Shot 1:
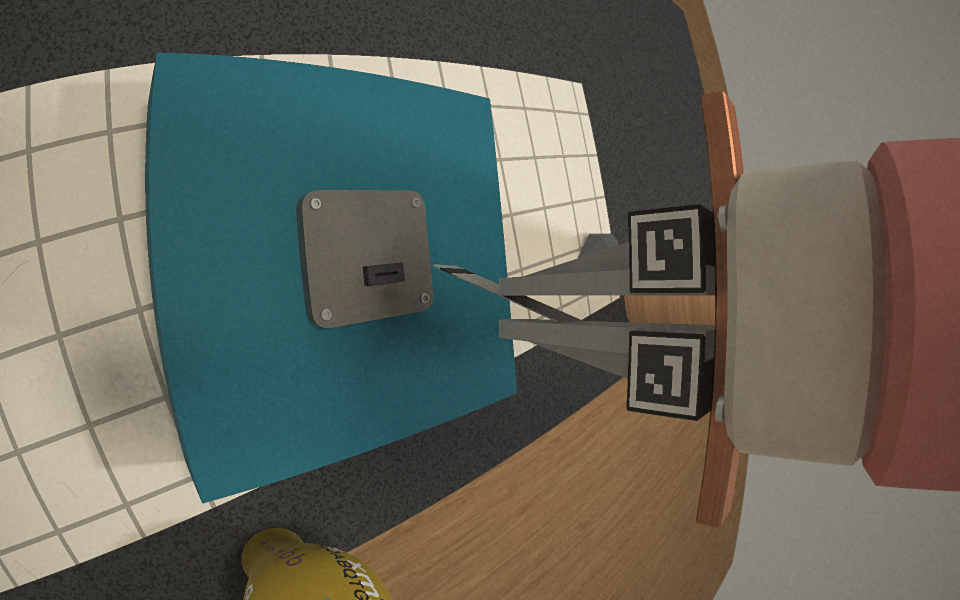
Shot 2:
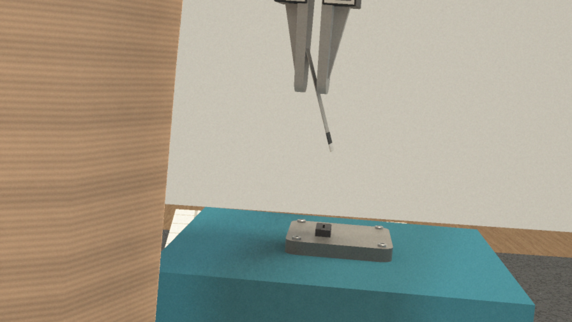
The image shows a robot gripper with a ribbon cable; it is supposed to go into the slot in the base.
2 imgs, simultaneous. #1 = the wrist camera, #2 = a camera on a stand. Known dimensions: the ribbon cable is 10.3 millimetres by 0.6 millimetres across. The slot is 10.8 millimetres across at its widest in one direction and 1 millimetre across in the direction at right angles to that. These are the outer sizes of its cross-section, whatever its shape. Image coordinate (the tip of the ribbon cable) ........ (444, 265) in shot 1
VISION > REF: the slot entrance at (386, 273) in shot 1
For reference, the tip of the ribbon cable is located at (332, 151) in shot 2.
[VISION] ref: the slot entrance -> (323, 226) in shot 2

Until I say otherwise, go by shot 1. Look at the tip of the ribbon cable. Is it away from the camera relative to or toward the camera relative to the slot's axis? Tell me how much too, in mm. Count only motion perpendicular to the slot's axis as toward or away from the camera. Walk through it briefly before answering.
Shot 1: tip at (444, 265), slot at (386, 273)
Shot 2: tip at (332, 151), slot at (323, 226)
Let g be the gap along the axis, d the offset away from shot 1's camera, and s the offset downward in shot 1
s ≈ -1.3 mm
In shot 1 it looks 19.7 mm out along the axis: 0.53 g + 0.85 d + 0.01 s = 19.7
In shot 2 it looks 39.1 mm out along the axis: 0.98 g - 0.18 d + 0.01 s = 39.1
Solving: g = 39.6 mm, d = -1.5 mm
Answer: 1.5 mm toward
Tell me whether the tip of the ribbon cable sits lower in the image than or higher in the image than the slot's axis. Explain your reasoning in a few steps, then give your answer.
Tip at (444, 265), slot at (386, 273)
Gap along the axis ≈ 39.5 mm
Pushed straight in, it lands at (383, 271)
Its miss has a component of 3.1 px up in the image
Scale that way ≈ 2.44 px/mm
Offset = 3.1 / 2.44 = 1.3 mm
Answer: Higher
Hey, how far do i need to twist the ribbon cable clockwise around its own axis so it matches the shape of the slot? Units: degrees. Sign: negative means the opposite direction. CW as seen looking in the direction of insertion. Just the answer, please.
-7
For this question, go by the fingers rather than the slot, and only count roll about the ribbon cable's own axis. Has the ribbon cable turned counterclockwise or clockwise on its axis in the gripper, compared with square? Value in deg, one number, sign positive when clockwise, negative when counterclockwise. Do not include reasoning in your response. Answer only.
0
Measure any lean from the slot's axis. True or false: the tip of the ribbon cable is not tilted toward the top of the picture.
False
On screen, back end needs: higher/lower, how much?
Higher, 18°
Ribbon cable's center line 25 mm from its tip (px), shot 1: (495, 288)
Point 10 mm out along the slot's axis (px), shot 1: (400, 272)
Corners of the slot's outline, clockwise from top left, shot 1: (375, 273), (397, 271), (397, 273), (375, 276)
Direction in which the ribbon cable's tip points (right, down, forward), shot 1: [-0.65, -0.31, 0.69]
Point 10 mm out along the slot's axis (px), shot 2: (325, 207)
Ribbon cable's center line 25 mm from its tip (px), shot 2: (320, 104)
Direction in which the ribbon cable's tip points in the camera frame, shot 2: [0.24, 0.97, 0.06]
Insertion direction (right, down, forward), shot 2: [-0.07, 0.99, 0.11]
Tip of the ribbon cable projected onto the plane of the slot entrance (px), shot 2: (326, 225)
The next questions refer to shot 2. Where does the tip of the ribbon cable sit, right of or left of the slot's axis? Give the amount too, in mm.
1.3 mm right
